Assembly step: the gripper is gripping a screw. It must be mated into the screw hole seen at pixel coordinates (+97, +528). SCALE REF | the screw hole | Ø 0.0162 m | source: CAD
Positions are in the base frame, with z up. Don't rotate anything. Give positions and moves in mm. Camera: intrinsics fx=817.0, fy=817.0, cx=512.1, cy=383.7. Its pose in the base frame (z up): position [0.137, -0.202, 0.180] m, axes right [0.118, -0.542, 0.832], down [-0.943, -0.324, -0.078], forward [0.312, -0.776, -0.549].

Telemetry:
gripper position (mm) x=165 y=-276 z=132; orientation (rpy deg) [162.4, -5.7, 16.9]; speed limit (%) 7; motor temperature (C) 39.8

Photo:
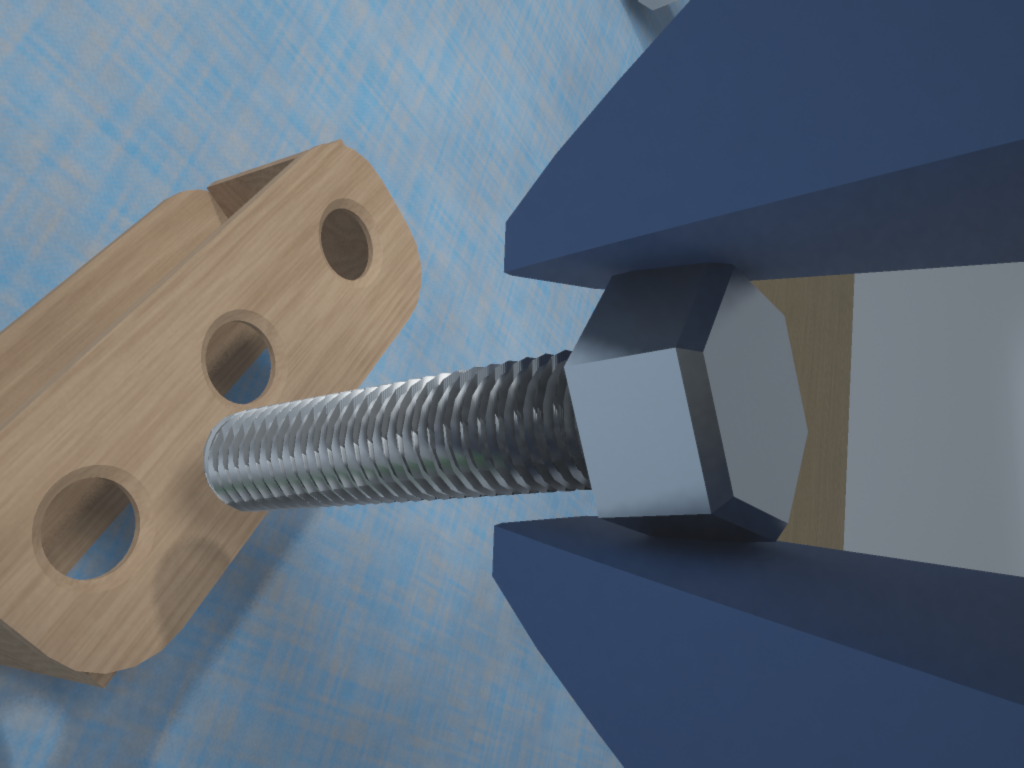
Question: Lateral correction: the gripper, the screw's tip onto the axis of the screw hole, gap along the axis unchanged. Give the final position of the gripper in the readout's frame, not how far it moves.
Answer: x=153 y=-268 z=132
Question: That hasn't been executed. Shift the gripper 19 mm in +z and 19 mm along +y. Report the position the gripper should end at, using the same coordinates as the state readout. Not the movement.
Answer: x=165 y=-257 z=151
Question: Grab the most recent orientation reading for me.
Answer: [162.4, -5.7, 16.9]
